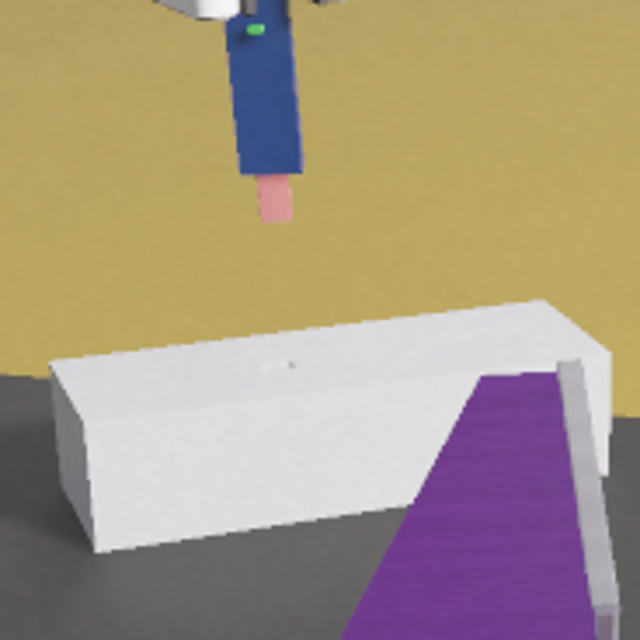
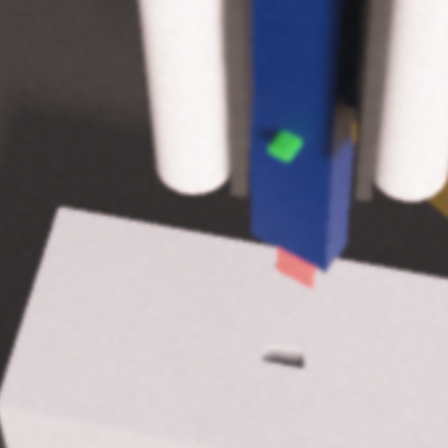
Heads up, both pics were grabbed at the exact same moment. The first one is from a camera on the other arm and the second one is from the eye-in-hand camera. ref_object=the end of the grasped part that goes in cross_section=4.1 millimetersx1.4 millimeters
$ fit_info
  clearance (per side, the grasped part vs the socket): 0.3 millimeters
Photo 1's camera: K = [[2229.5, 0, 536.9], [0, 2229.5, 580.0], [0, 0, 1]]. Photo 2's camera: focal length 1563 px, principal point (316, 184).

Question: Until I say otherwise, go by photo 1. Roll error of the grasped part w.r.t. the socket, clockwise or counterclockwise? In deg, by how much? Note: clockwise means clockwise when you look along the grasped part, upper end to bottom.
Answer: 21° clockwise
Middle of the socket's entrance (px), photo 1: (278, 365)
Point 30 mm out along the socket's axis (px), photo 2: (300, 206)
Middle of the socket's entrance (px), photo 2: (284, 356)
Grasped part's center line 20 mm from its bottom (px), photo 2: (301, 155)
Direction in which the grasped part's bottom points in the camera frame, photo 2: [-0.02, 0.55, 0.84]
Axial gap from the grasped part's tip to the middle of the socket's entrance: 19.9 mm
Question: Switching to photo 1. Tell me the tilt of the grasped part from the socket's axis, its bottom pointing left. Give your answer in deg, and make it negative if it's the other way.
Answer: -2
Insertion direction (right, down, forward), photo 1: [0.00, 0.91, 0.42]
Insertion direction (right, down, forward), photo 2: [-0.06, 0.54, 0.84]
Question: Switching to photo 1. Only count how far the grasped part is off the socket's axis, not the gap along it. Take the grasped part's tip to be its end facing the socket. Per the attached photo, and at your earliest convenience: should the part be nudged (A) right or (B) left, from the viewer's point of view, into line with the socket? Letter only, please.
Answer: B
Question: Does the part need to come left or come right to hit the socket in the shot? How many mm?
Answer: Left, 0.8 mm
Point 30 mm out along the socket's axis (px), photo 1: (265, 139)
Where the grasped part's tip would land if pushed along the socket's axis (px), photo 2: (287, 368)
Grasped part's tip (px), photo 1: (277, 220)
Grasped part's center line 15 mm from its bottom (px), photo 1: (265, 102)
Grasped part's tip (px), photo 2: (297, 275)
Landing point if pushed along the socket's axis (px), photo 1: (285, 368)
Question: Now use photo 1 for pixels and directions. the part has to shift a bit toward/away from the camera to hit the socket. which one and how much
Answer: away, 1.1 mm
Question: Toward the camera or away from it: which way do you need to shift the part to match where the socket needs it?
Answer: Away
